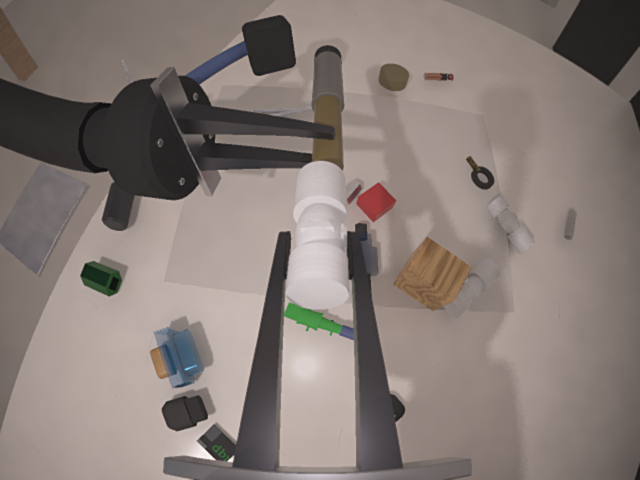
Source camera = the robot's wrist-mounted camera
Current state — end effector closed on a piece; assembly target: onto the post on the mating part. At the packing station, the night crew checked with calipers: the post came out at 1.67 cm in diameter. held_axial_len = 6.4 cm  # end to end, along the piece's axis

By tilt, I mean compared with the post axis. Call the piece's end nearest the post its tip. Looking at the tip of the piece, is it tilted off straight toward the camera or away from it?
Away
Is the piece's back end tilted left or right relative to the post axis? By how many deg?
0°
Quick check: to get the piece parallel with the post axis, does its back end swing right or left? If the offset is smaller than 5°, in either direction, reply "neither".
neither
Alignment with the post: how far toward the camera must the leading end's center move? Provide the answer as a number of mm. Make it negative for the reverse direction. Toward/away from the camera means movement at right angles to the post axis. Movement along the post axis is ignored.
-3.4
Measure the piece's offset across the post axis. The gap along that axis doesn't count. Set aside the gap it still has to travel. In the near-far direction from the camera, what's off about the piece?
It's too near the camera.
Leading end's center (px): (321, 179)
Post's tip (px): (327, 166)
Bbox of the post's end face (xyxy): [311, 155, 343, 177]
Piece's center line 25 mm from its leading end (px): (320, 216)
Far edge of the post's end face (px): (327, 177)
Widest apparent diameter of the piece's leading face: 48 px
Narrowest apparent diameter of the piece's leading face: 37 px
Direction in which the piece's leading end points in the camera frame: [0.03, -0.77, 0.64]
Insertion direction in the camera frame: [0.03, -0.85, 0.53]
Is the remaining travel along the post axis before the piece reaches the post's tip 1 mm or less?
No
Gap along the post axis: 12.3 mm
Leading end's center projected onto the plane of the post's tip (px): (321, 162)
